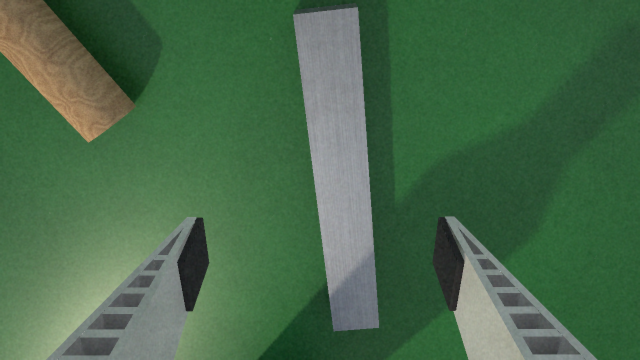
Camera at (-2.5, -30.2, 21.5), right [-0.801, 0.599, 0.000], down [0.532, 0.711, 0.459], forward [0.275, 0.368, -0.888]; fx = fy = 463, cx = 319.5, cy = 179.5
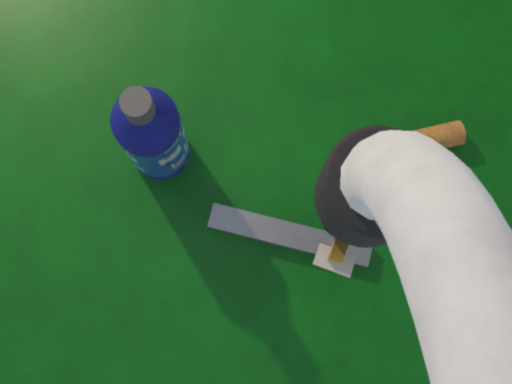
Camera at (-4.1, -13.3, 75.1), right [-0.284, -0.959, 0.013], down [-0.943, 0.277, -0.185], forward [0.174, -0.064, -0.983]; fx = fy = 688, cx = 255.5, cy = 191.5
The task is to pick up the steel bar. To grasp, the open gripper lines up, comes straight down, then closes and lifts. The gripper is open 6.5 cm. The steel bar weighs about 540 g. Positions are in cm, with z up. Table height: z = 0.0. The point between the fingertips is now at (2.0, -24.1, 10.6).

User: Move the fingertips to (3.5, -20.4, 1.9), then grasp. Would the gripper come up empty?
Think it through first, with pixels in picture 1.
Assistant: Open fingertips: (276, 202) and (408, 202)
Their height above the table: 1.9 cm
Way in: clear.
Between the pads: nothing. They close 0.4 cm short of it.
Answer: Yes.

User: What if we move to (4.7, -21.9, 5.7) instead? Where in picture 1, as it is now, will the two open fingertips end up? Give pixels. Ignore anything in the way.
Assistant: (221, 239) and (379, 239)

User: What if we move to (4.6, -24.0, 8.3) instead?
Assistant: (168, 241) and (357, 241)

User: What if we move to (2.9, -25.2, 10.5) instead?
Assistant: (158, 226) and (387, 226)
